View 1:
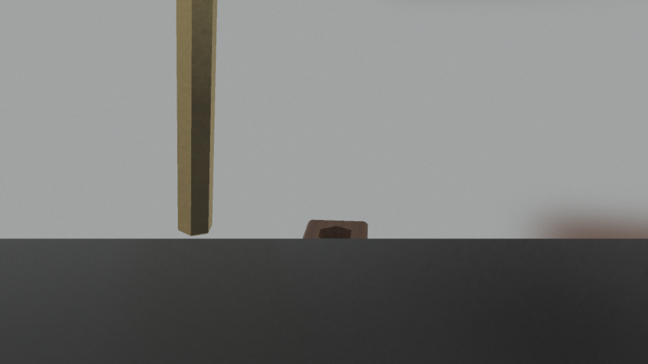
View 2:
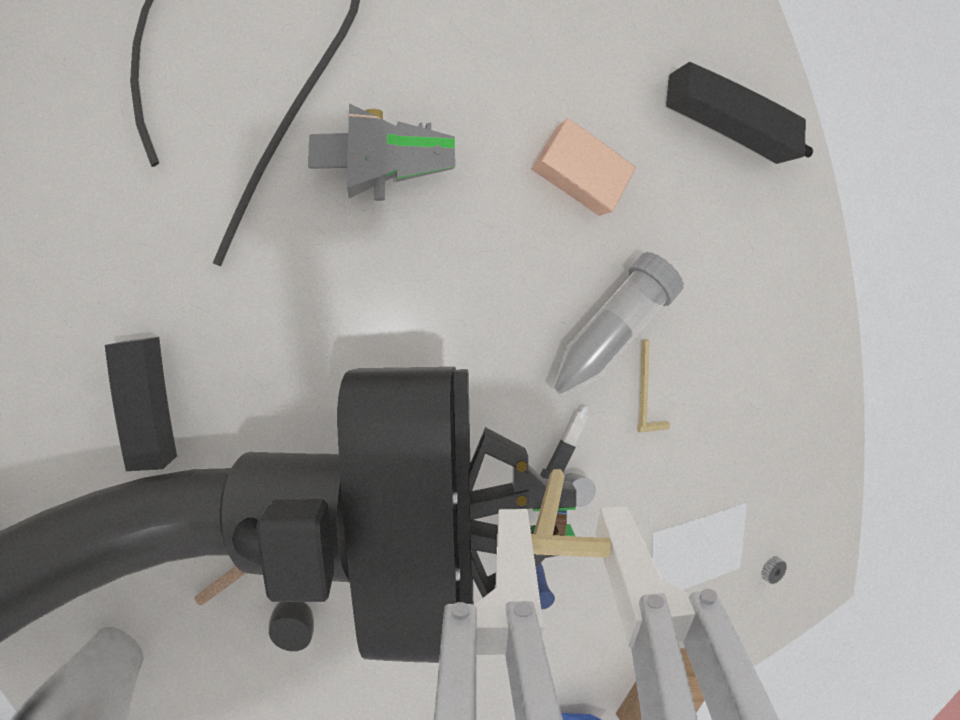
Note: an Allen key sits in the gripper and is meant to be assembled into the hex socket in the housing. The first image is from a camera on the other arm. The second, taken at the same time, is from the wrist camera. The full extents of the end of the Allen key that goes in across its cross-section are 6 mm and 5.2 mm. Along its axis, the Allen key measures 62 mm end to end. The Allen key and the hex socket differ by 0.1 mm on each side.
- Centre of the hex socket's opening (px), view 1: (334, 233)
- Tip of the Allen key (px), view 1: (195, 228)
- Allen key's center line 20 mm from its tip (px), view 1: (196, 118)
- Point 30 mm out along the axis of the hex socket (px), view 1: (332, 52)
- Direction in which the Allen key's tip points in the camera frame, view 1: [-0.11, 0.91, 0.39]
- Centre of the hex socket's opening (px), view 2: (551, 530)
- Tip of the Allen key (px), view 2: (557, 475)
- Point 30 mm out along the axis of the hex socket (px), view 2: (547, 558)
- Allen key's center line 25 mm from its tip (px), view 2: (551, 499)
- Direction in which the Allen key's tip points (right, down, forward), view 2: [0.23, -0.16, 0.96]
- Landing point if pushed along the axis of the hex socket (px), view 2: (557, 474)
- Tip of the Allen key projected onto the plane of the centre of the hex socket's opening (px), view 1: (195, 231)

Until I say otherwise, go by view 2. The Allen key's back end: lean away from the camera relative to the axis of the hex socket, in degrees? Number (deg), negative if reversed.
7

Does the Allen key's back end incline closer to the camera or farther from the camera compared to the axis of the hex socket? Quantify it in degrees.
7° farther

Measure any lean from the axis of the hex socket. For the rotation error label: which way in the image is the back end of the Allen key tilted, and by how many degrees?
Left, 2°

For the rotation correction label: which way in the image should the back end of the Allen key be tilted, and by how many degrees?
Right, 2°

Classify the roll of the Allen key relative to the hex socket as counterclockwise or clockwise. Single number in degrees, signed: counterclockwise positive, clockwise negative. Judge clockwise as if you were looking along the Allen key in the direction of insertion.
6

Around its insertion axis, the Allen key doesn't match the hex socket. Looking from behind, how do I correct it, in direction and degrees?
Clockwise by 6°

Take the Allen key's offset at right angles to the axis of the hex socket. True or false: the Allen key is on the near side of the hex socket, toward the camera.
True
